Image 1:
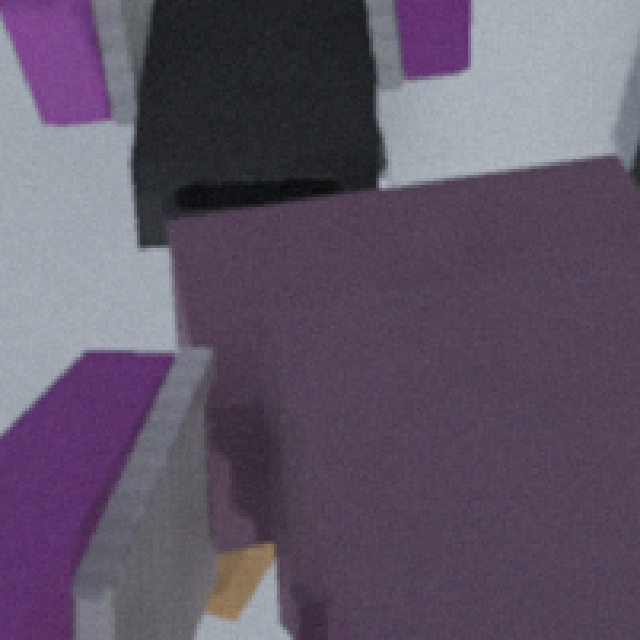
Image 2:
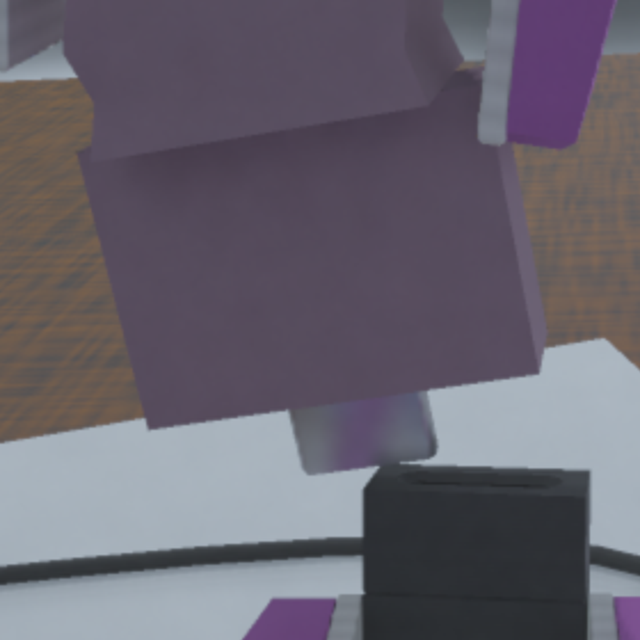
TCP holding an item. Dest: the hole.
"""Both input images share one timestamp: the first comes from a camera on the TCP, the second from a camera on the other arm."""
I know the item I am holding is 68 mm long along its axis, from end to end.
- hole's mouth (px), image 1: (258, 199)
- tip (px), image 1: (381, 199)
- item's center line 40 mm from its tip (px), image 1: (512, 520)
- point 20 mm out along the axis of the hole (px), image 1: (248, 387)
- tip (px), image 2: (370, 463)
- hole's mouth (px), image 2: (479, 479)
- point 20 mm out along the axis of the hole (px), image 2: (480, 244)
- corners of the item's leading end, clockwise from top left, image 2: (310, 467), (436, 449), (433, 458), (305, 476)
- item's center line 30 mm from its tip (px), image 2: (295, 121)
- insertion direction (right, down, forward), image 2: [-0.01, 1.00, 0.07]
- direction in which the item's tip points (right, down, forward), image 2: [0.18, 0.96, 0.22]
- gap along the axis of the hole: 1 mm
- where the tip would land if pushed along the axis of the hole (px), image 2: (370, 476)
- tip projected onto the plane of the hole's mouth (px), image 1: (380, 189)

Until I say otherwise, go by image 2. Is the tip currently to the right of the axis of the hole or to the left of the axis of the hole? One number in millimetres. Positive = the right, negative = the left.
-9

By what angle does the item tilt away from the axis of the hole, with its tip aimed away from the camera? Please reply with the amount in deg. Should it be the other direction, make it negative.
+8

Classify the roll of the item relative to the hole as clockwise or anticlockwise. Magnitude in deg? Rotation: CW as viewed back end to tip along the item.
0 degrees

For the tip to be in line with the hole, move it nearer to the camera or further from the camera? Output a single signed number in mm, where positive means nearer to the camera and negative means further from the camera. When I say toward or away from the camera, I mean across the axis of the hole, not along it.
+1

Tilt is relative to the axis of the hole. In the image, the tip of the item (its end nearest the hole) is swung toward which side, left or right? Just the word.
right

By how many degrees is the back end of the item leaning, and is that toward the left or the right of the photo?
11°, toward the left.

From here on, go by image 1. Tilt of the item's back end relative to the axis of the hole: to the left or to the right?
right
